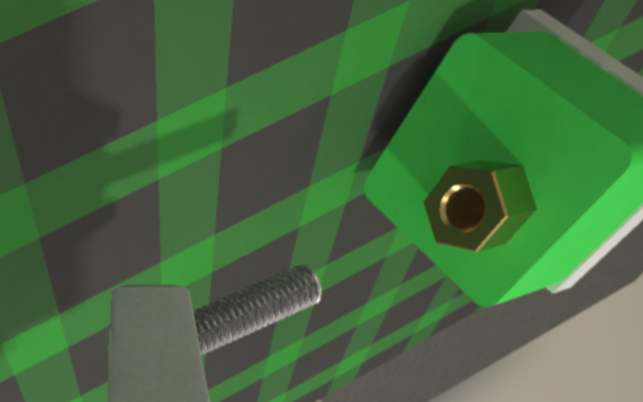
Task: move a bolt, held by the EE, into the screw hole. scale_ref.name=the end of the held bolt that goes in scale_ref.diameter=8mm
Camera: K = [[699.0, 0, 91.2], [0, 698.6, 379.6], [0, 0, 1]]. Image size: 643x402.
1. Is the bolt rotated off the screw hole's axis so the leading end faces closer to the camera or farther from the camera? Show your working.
Leading end at [308, 284]
20 mm back along its center line: [215, 325]
If it were straight, that would be at [224, 306]
The difference has a component of 16.9 px farther from the camera
At about 3.76 px/mm, that's 16.9 / 3.76 = 4.5 mm
Its tail end leans asin(4.5 / 20) = 13° that way, so its leading end points closer to the camera
=> Closer

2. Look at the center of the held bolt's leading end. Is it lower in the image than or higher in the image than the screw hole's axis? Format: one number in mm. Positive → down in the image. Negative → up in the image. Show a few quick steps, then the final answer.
Leading end at [308, 284], screw hole at [462, 209]
Gap along the axis ≈ 50.1 mm
Pushed straight in, it lands at [471, 240]
Its miss has a component of 32.7 px down in the image
Scale that way ≈ 4.67 px/mm
Offset = 32.7 / 4.67 = 7.0 mm
=> 7.0

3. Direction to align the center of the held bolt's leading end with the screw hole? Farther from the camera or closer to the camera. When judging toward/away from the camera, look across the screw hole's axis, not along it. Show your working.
Leading end at [308, 284], screw hole at [462, 209]
Gap along the axis ≈ 50.1 mm
Pushed straight in, it lands at [471, 240]
Its miss has a component of 2.9 px closer to the camera
Scale that way ≈ 4.53 px/mm
Offset = 2.9 / 4.53 = 0.6 mm
=> Farther

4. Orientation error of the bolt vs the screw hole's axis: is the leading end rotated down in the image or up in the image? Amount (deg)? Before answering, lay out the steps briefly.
Leading end at [308, 284]
20 mm back along its center line: [215, 325]
If it were straight, that would be at [224, 306]
The difference has a component of 17.1 px down in the image
At about 5.82 px/mm, that's 17.1 / 5.82 = 2.9 mm
Its tail end leans asin(2.9 / 20) = 8° that way, so its leading end points up in the image
=> Up, 8 deg
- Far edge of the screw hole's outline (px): [443, 214]
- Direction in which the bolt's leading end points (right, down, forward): [0.89, -0.39, 0.24]
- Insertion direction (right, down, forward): [0.85, -0.25, 0.47]
